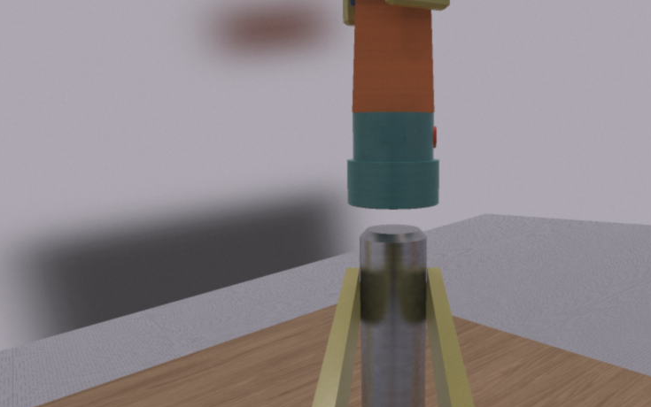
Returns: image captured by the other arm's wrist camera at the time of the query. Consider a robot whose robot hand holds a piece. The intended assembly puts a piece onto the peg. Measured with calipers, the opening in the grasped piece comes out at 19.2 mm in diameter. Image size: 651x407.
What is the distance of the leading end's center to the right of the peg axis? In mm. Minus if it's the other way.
0.0
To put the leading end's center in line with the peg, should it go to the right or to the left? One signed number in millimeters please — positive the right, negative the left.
0.0
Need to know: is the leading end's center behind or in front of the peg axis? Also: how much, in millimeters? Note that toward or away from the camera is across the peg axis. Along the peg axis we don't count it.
0.0 mm
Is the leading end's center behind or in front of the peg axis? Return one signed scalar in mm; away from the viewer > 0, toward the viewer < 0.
0.0
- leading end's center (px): (393, 203)
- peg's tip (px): (393, 228)
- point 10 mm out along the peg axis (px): (393, 193)
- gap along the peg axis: 7.3 mm
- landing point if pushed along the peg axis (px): (393, 228)
